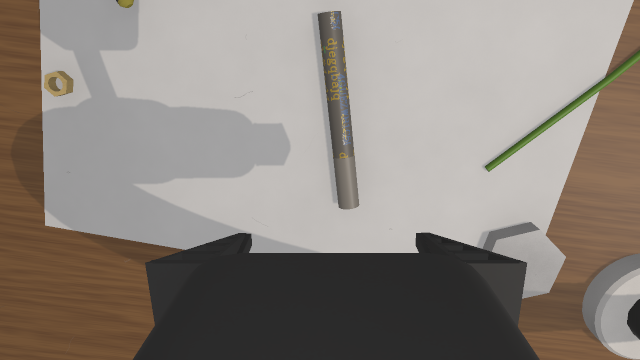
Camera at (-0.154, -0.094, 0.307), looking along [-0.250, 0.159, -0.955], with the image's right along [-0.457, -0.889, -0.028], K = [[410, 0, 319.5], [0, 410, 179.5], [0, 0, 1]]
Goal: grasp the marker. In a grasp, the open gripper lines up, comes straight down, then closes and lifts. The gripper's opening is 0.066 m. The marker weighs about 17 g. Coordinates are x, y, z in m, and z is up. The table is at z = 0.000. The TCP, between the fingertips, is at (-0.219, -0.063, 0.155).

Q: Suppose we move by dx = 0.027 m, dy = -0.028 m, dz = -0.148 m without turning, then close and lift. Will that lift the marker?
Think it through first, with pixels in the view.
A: Open fingertips: (304, 104) and (396, 103)
Their height above the table: 0.007 m
Way in: clear.
The fingers overlap it by 0.009 m from their tips.
Width at the pads: 0.015 m
Once gripped, the pads press on it head-on.
Weight: about 17 g
Center of mass: (339, 116), 0.009 m horizontally from the middle of where it's gripped
The pads can hold that.
Answer: Yes.
